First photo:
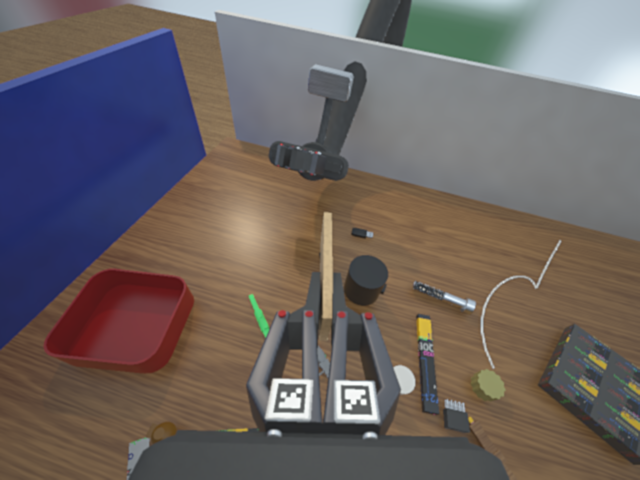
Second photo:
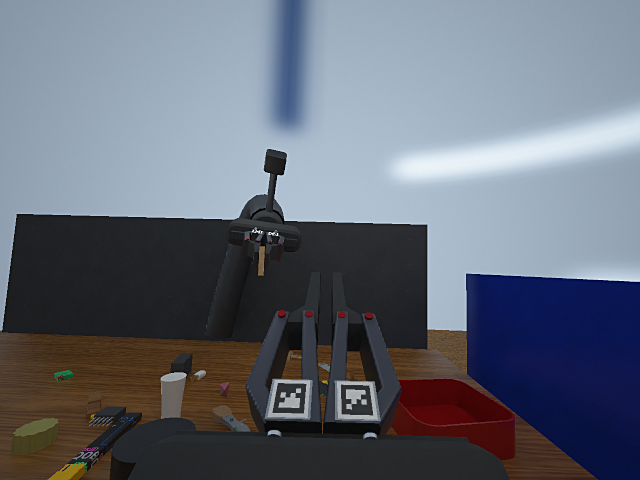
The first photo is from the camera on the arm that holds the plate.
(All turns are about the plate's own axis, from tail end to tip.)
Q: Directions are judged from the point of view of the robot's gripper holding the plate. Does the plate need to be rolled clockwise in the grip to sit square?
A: no

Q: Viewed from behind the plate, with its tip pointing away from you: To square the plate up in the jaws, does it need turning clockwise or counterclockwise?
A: counterclockwise

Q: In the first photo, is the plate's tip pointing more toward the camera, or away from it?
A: away
